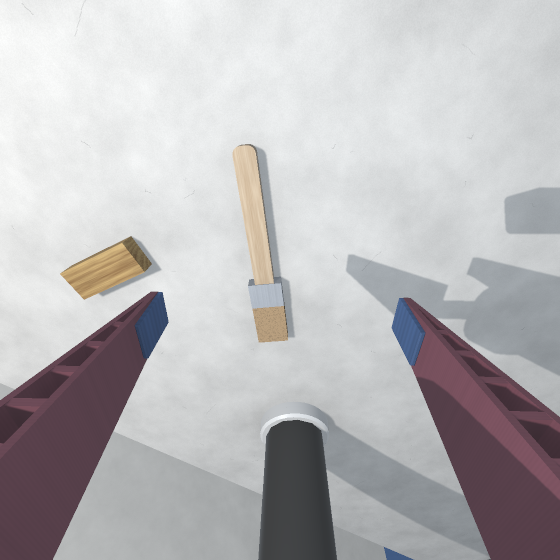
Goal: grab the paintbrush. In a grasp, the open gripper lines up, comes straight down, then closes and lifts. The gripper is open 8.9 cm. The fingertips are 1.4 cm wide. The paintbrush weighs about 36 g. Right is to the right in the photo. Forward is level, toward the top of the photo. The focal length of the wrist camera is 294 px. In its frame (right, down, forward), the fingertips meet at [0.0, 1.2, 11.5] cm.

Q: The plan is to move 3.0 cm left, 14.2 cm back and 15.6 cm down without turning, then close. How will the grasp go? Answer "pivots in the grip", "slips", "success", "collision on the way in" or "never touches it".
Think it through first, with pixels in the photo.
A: Open fingertips: [214, 333] and [295, 335]
Their height above the table: 0.3 cm
Way in: clear.
The fingers overlap it by 0.9 cm from their tips.
Width at the pads: 3.1 cm
Once gripped, the pads press on it head-on.
Weight: about 36 g
Center of mass: [263, 270], 8.0 cm horizontally from the middle of where it's gripped
The pads can hold that.
Answer: success

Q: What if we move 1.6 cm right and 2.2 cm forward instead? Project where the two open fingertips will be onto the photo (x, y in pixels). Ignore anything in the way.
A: [200, 255] and [453, 262]

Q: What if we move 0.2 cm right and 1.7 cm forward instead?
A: [162, 268] and [409, 274]

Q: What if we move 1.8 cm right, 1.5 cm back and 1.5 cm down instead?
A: [223, 315] and [418, 320]

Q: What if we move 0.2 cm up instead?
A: [164, 310] and [396, 316]

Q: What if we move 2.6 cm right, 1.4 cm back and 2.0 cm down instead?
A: [241, 308] and [430, 313]

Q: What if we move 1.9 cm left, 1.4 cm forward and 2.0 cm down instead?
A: [131, 251] and [340, 257]

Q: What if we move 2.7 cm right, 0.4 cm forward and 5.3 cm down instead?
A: [248, 246] and [414, 250]

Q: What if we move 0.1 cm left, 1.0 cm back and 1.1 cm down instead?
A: [177, 311] and [380, 316]
